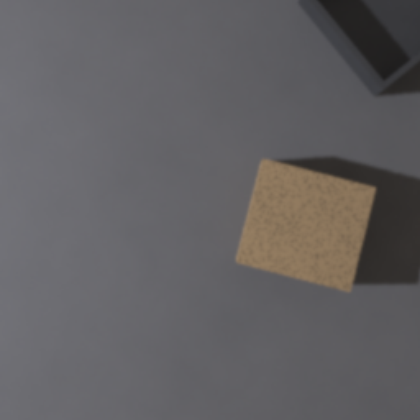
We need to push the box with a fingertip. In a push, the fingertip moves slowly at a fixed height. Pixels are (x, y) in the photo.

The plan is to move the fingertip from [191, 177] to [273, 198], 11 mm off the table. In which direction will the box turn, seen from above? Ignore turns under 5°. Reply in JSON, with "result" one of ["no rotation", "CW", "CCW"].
{"result": "CW"}

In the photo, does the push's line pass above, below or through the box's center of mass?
Above it

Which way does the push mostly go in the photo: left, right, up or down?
right
